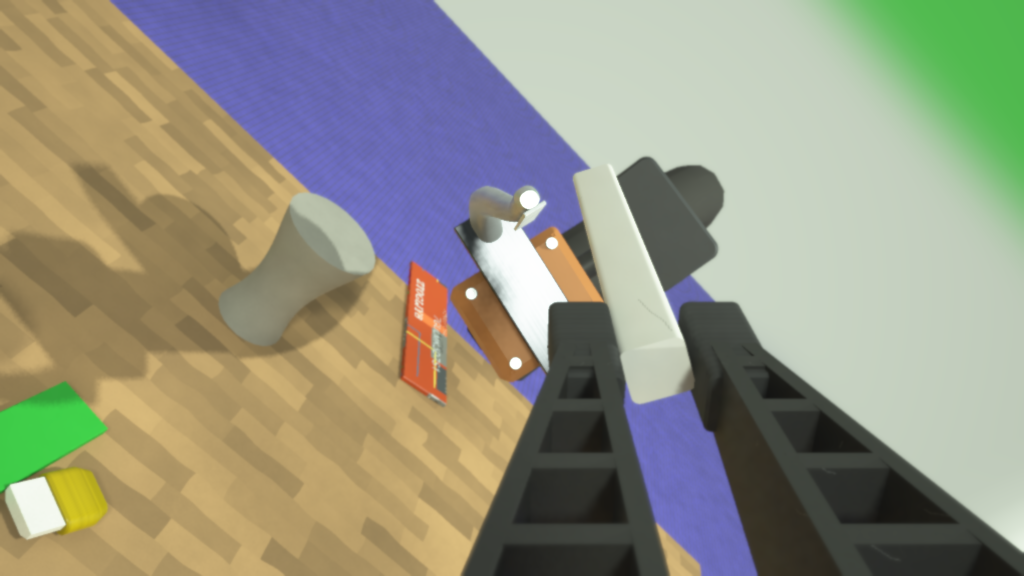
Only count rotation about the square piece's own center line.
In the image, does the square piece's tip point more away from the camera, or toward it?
away

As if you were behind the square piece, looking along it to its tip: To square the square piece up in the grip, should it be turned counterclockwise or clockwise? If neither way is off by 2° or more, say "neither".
clockwise

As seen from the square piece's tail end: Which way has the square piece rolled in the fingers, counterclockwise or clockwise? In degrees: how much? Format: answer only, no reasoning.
counterclockwise, 18°
